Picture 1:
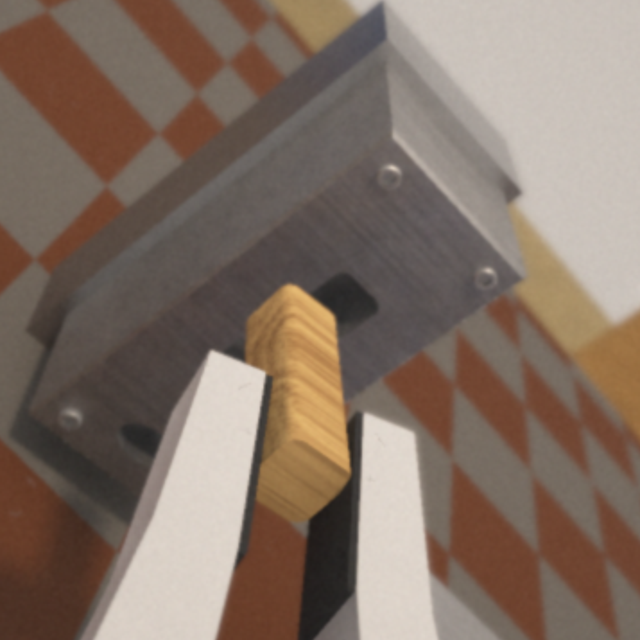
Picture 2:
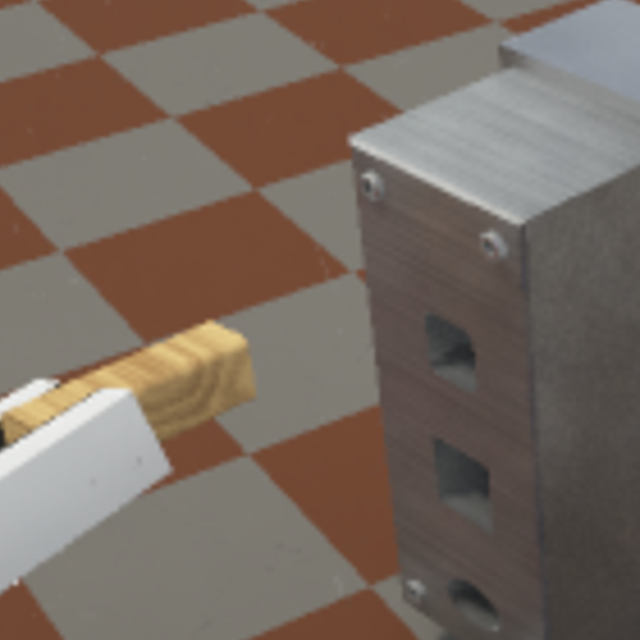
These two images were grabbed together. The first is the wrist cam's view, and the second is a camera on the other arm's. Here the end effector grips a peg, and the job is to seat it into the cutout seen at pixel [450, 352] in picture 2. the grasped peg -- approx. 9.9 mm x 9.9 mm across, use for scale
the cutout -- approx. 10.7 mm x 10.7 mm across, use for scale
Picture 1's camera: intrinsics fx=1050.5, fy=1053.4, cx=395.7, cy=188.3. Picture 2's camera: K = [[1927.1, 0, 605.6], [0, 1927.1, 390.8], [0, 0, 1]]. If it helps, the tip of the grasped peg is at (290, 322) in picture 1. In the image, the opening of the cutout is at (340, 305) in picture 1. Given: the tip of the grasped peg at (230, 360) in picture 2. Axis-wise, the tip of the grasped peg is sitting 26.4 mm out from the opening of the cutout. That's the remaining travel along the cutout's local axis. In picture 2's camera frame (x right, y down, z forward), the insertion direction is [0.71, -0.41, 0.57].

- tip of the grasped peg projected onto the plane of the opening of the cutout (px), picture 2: (377, 288)
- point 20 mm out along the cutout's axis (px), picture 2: (341, 410)

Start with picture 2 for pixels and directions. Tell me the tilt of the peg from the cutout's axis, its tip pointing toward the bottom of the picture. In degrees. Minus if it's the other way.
1

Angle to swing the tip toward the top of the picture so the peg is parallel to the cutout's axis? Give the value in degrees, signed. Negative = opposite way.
1

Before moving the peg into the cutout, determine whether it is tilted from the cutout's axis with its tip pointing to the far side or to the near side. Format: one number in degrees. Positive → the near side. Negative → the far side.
-4

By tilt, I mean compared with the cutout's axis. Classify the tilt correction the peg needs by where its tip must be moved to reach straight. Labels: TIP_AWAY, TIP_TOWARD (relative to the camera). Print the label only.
TIP_TOWARD

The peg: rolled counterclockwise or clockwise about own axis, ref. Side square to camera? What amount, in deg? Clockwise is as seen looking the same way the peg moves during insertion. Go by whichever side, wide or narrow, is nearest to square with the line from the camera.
Unclear from this view: probably between 46 deg clockwise and 16 deg clockwise. I'd look again from closer, or from another side.

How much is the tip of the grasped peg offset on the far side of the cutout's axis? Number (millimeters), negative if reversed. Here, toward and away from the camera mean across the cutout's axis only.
10.0

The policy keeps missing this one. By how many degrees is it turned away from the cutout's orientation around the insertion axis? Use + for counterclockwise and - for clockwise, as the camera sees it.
5°

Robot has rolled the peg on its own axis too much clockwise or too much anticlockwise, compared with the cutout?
anticlockwise

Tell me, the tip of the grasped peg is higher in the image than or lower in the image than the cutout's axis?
higher
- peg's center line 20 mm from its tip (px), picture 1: (294, 411)
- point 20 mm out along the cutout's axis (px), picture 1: (340, 377)
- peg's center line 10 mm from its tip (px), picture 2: (171, 387)
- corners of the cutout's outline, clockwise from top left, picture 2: (423, 308), (472, 334), (477, 397), (429, 369)
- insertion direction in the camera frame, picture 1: [-0.05, -0.46, 0.89]
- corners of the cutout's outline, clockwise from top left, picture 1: (297, 303), (344, 268), (384, 307), (337, 341)

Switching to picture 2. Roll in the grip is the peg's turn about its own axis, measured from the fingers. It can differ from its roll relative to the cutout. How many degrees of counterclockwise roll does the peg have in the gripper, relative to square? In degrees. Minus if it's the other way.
-17
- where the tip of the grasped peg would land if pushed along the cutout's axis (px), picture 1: (297, 230)

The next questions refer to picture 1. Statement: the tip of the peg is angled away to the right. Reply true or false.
false

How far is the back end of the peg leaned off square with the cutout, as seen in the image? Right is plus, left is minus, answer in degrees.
4°
